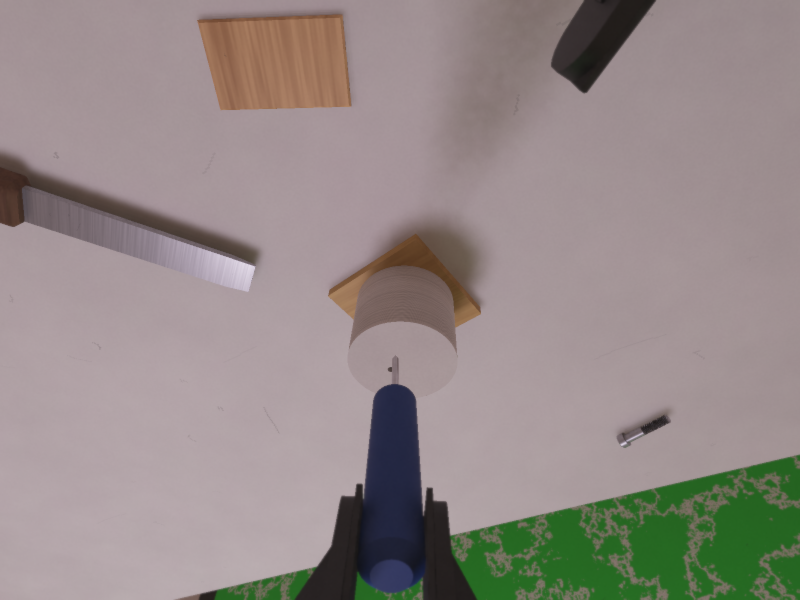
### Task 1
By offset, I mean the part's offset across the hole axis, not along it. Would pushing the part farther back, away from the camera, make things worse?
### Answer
No
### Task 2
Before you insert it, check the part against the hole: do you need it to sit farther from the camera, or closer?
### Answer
Farther
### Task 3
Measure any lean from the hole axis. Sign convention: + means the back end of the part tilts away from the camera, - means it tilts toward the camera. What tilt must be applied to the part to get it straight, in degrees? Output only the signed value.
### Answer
+21
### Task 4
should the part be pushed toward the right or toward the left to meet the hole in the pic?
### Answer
toward the left
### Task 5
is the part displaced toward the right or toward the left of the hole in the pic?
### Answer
toward the right
